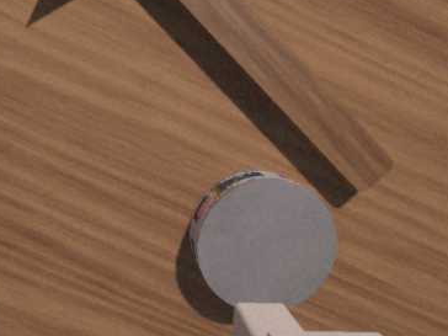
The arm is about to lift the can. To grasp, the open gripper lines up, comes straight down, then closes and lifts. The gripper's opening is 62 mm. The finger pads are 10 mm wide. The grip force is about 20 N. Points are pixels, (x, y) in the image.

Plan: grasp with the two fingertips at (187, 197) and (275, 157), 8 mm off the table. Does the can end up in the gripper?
No.
